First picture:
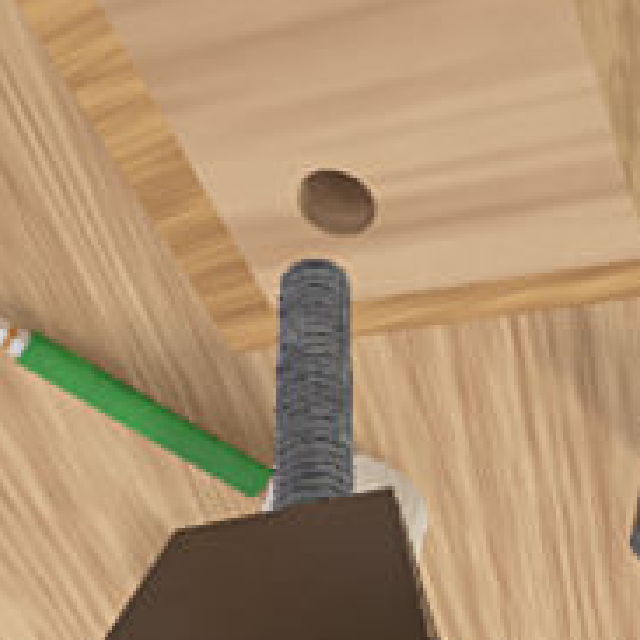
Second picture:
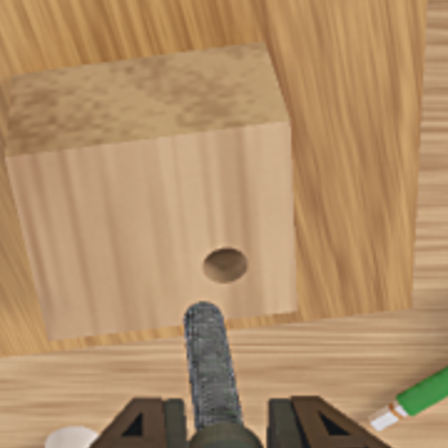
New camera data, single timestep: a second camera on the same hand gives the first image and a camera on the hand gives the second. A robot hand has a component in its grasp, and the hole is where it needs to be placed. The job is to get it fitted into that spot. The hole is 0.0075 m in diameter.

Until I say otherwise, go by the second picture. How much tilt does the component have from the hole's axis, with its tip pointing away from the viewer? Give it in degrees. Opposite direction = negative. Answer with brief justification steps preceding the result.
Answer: If it were straight, the component would be seen about 43° from end-on
It's seen about 28° from end-on
Its back end leans 43 - 28 = 15° toward the viewer, so its tip points away from the viewer
=> 15

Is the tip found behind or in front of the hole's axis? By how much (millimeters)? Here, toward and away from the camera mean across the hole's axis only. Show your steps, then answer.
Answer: The second picture: tip at [203, 318], hole at [225, 265]
The first picture: tip at [315, 286], hole at [336, 203]
Let g be the gap along the axis, d the offset away from the second picture's camera, and s the offset to the right in the second picture
s ≈ -4.6 mm
In the second picture it looks 7.0 mm out along the axis: 0.65 g + 0.76 d + 0.02 s = 7.0
In the first picture it looks 0.6 mm across the axis (right is positive): -0.75 d + 0.67 s = 0.6
Solving: g = 16.7 mm, d = -4.9 mm
=> In front, 4.9 mm

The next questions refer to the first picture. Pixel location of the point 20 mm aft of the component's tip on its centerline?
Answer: [313, 461]

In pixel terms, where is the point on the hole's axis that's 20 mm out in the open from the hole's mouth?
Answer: [278, 365]

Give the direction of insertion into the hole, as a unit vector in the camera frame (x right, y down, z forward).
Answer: [0.24, -0.84, 0.48]

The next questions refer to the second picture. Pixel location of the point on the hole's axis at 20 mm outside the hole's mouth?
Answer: [241, 353]

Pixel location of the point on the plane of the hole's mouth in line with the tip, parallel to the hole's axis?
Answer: [192, 246]

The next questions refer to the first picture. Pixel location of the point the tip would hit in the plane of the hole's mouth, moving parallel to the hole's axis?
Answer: [363, 149]
